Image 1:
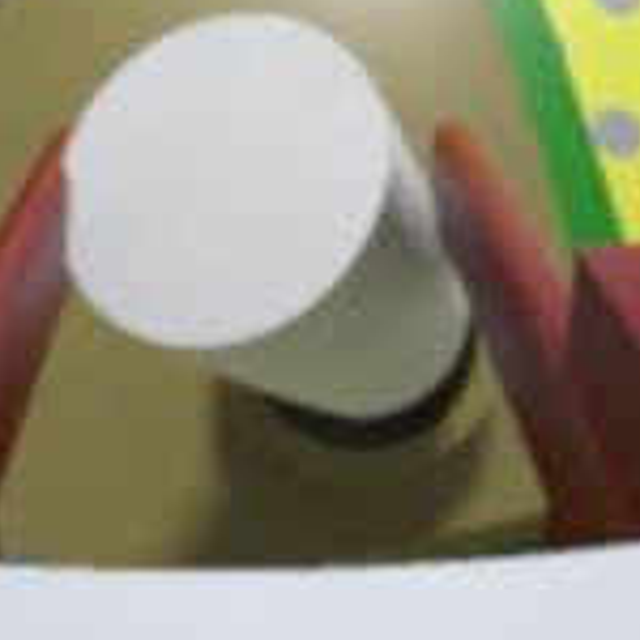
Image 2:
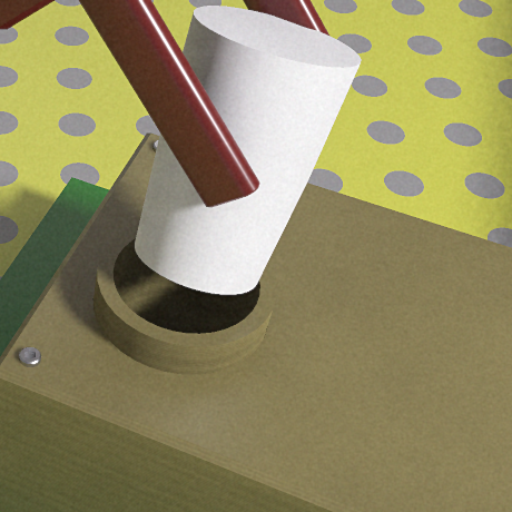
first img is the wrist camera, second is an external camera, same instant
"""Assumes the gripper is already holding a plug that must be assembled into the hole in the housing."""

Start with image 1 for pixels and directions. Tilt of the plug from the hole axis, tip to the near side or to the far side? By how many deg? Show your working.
Tip at x=365, y=313
30 mm back along its center line: x=269, y=223
If it were straight, that would be at x=393, y=209
The difference has a component of 37.2 px to the near side
At about 10.74 px/mm, that's 37.2 / 10.74 = 3.5 mm
Its back end leans asin(3.5 / 30) = 7° that way, so its tip points to the far side
Answer: Far side, 7 degrees
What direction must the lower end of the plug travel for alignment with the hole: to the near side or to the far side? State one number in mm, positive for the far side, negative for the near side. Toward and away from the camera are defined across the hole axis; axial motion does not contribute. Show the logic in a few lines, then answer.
Image 1: tip at x=365, y=313, hole at x=362, y=335
Image 2: tip at x=196, y=261, hole at x=186, y=278
Let g be the gap along the axis, d the offset away from image 1's camera, and s the offset to the right in image 1
s ≈ -0.3 mm
In image 1 it looks 2.5 mm out along the axis: 0.29 g + 0.96 d = 2.5
In image 2 it looks 3.4 mm out along the axis: 0.71 g - 0.43 d - 0.55 s = 3.4
Solving: g = 5.2 mm, d = 1.0 mm
Answer: -1.0
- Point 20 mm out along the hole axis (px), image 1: x=378, y=279
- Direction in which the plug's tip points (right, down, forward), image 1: [0.33, 0.48, 0.81]
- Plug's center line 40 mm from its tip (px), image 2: x=272, y=47
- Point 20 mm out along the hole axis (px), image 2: x=204, y=197
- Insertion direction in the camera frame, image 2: [-0.02, 0.66, 0.75]
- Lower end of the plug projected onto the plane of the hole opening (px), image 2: x=191, y=281
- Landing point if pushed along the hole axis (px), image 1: x=361, y=327
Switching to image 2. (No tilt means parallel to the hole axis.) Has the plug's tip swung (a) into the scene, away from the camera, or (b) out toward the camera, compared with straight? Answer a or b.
b
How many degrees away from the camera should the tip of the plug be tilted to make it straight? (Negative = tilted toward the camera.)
20°
